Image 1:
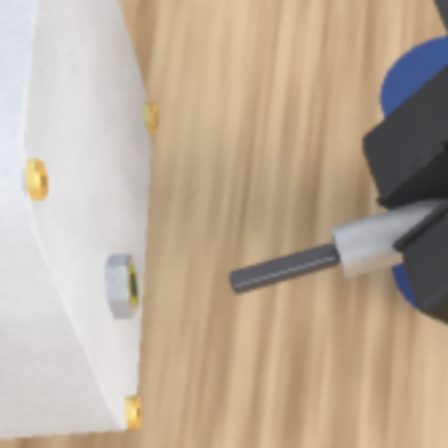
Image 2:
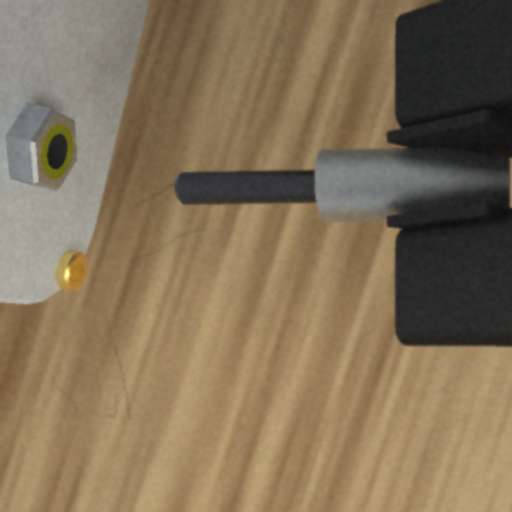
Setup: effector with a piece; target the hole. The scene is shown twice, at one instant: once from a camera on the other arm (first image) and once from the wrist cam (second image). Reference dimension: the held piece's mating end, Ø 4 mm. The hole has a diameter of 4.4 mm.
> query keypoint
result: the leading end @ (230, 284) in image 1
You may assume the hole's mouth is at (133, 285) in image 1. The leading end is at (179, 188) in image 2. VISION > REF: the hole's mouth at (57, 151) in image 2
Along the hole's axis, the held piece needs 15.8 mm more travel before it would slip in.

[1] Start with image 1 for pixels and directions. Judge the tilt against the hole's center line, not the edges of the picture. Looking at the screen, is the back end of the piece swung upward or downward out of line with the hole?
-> upward

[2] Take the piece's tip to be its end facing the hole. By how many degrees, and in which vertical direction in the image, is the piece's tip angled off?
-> 12° down
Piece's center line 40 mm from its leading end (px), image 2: (506, 183)
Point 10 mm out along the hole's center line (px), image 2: (133, 170)
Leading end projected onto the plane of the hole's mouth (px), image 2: (57, 159)
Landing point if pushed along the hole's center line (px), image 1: (133, 291)
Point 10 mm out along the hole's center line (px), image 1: (194, 280)

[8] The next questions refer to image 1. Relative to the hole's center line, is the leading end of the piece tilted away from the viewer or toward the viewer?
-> Toward

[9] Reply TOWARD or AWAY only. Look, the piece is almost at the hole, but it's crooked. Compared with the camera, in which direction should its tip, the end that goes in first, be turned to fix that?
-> AWAY
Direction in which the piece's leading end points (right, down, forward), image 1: [-0.96, 0.28, -0.04]
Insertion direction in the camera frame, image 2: [-0.97, -0.24, 0.07]
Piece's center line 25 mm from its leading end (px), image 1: (379, 241)
